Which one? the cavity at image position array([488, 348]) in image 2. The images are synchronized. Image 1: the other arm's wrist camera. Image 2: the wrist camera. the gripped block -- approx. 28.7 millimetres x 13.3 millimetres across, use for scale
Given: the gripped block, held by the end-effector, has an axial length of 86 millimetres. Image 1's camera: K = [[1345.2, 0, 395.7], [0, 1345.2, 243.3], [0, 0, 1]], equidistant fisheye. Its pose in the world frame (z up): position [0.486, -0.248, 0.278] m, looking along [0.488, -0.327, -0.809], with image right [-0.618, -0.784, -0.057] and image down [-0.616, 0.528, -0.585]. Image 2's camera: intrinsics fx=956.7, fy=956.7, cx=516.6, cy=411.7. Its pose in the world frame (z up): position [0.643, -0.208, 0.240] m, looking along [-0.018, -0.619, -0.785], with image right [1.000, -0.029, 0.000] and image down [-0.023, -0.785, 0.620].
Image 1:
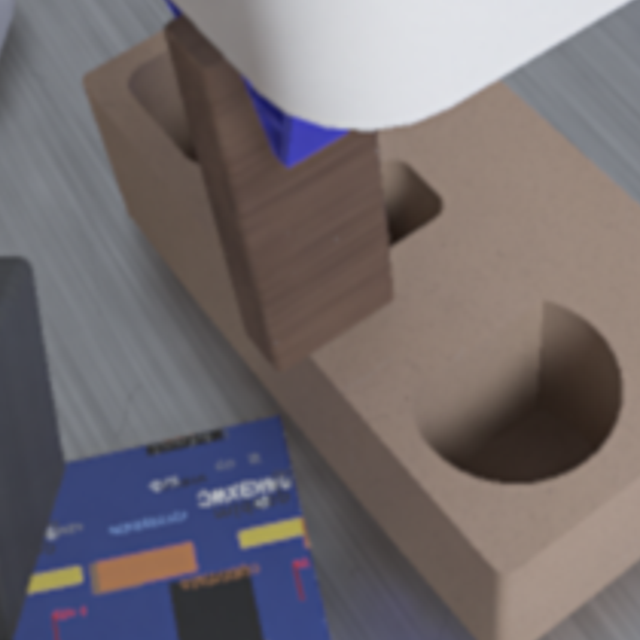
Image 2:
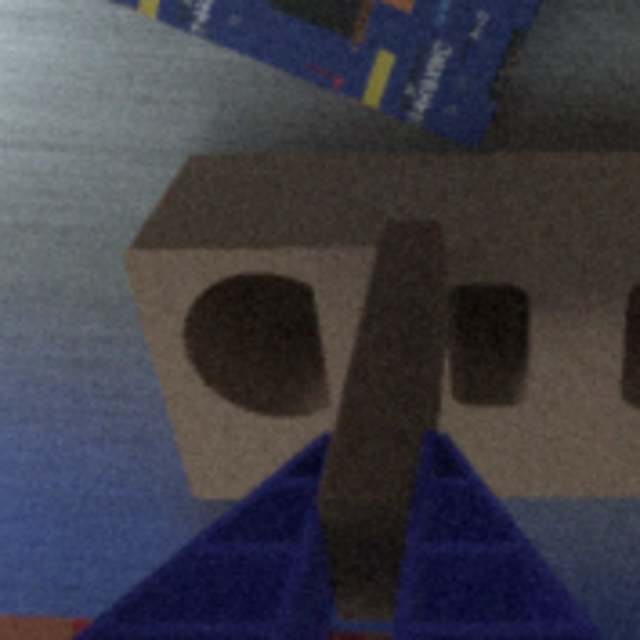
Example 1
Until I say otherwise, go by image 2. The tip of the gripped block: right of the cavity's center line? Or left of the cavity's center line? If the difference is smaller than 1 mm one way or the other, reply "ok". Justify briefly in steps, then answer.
Tip at (416, 278), cavity at (488, 348)
Gap along the axis ≈ 2.4 mm
Pushed straight in, it lands at (417, 273)
Its miss has a component of 78.1 px left
Scale that way ≈ 4.32 px/mm
Offset = 78.1 / 4.32 = 18.1 mm
So: left
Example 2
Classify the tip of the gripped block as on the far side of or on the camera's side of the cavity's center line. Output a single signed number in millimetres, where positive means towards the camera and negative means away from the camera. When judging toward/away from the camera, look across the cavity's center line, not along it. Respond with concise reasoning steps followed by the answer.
Image 2: tip at (416, 278), cavity at (488, 348)
Image 1: tip at (320, 315), cavity at (358, 221)
Let g be the gap along the axis, d the offset away from image 2's camera, and s the offset to the right in image 2
s ≈ -18.1 mm
In image 2 it looks -14.8 mm out along the axis: 0.57 g + 0.82 d + 0.06 s = -14.8
In image 1 it looks -10.1 mm across the axis (right is positive): 0.92 d - 0.38 s = -10.1
Solving: g = 2.5 mm, d = -18.5 mm
So: 18.5
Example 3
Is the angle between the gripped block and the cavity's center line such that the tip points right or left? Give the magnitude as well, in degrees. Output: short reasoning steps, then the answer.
Tip at (416, 278)
50 mm back along its center line: (393, 418)
If it were straight, that would be at (393, 418)
The difference has a component of 0.0 px left
At about 5.51 px/mm, that's 0.0 / 5.51 = 0.0 mm
Its rear end leans asin(0.0 / 50) = 0° that way
So: 0 degrees
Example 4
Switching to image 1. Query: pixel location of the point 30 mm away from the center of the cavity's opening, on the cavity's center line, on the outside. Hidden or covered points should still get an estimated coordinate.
(346, 128)
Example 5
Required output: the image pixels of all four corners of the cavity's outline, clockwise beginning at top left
(264, 234), (396, 152), (452, 207), (317, 295)
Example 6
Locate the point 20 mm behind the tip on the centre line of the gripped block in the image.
(309, 257)
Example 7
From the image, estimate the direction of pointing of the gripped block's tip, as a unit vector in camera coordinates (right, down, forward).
[0.06, 0.58, 0.81]
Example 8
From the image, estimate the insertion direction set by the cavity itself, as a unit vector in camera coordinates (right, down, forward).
[0.06, 0.58, 0.81]
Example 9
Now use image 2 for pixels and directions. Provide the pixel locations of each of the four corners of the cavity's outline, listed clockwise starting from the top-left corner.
(443, 284), (530, 284), (529, 406), (451, 406)
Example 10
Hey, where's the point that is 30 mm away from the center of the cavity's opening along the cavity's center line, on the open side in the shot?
(485, 427)
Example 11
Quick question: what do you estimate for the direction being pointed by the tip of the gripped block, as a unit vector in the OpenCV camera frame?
[0.00, -0.62, 0.78]
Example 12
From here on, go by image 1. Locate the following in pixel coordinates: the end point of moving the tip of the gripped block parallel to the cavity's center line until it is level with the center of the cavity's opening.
(321, 321)
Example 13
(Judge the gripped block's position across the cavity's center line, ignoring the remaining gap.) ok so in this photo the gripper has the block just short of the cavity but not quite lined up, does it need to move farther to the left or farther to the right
farther to the right
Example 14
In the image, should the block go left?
No
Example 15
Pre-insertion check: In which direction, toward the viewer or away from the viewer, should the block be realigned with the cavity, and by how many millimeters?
Away from the viewer, 23.5 mm
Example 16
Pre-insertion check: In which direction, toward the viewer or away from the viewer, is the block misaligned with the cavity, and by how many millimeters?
Toward the viewer, 23.5 mm
